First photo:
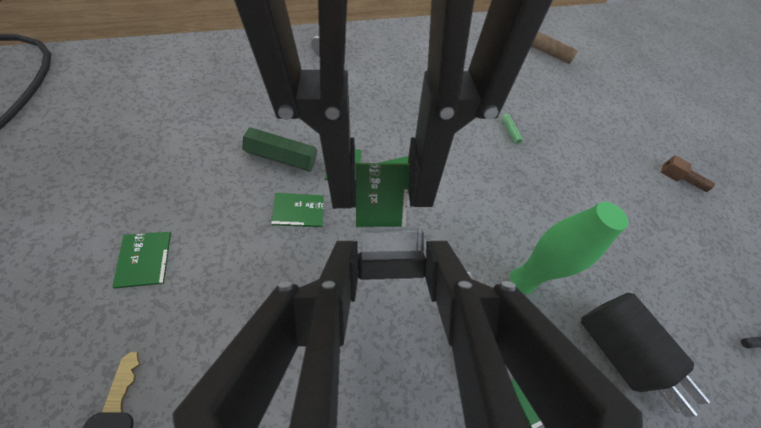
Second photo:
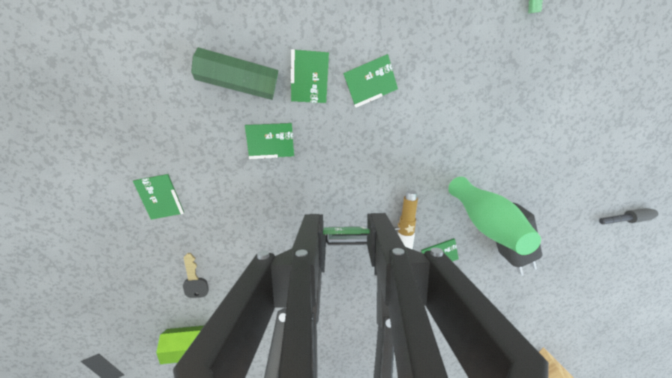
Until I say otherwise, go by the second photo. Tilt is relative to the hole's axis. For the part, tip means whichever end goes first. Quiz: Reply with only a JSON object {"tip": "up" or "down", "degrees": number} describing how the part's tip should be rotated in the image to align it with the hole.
{"tip": "down", "degrees": 10.6}

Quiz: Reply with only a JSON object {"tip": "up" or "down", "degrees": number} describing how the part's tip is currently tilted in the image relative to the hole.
{"tip": "up", "degrees": 10.6}

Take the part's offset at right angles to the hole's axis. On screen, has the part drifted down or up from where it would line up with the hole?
Up

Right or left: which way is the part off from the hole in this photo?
It's off to the left.
